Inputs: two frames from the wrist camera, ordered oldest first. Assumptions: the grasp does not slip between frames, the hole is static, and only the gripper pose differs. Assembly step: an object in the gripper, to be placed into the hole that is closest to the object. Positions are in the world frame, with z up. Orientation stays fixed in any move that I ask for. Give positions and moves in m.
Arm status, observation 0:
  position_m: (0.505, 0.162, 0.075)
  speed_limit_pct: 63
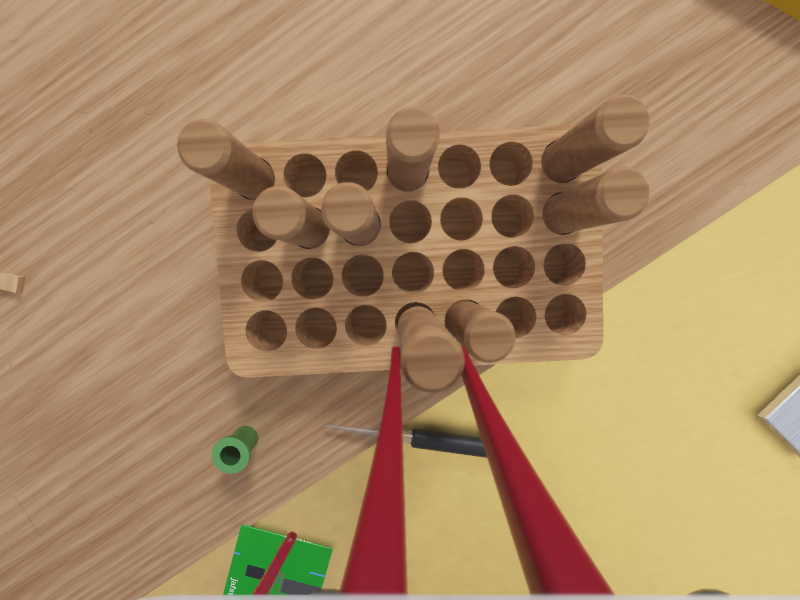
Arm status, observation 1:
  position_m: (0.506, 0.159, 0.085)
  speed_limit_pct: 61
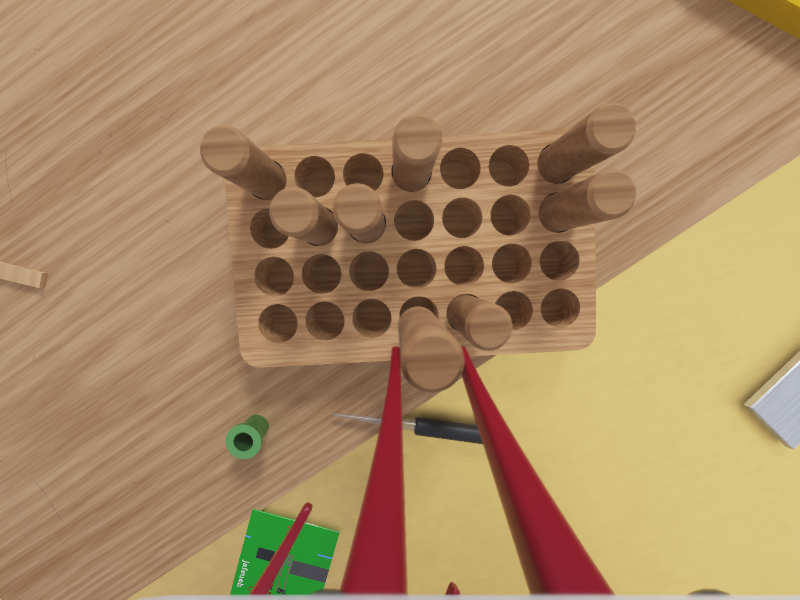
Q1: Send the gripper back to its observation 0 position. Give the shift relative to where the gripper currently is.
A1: (-0.001, 0.003, -0.010)
